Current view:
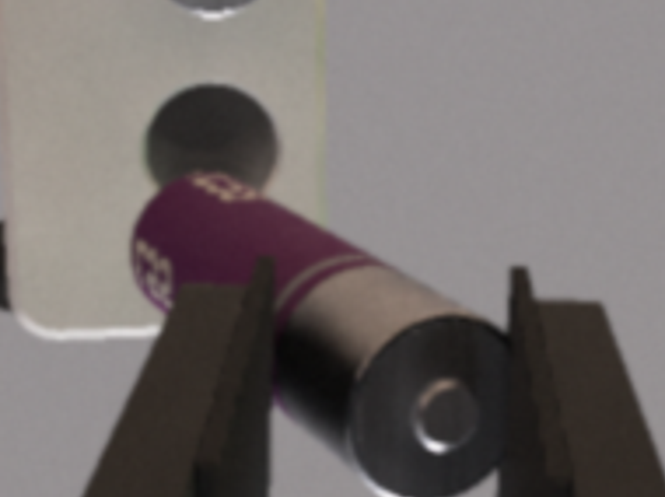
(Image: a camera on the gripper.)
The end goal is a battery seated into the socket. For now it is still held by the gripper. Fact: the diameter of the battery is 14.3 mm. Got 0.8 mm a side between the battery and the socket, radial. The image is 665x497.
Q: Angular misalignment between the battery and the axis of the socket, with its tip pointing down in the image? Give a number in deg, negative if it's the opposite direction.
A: +1
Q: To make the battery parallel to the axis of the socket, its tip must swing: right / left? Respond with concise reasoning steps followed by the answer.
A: Tip at (200, 245)
50 mm back along its center line: (441, 410)
If it were straight, that would be at (230, 446)
The difference has a component of 214.2 px right
At about 14.53 px/mm, that's 214.2 / 14.53 = 14.7 mm
Its tail end leans asin(14.7 / 50) = 17° that way, so its tip points left
Answer: right
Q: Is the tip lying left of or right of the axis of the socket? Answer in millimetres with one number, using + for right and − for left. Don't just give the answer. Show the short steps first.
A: Tip at (200, 245), socket at (211, 149)
Gap along the axis ≈ 43.0 mm
Pushed straight in, it lands at (185, 148)
Its miss has a component of 26.1 px left
Scale that way ≈ 8.42 px/mm
Offset = 26.1 / 8.42 = 3.1 mm
Answer: -3.1
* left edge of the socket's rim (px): (144, 151)
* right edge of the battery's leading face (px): (270, 237)
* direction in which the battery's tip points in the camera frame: [-0.43, -0.22, 0.88]
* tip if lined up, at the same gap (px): (233, 247)
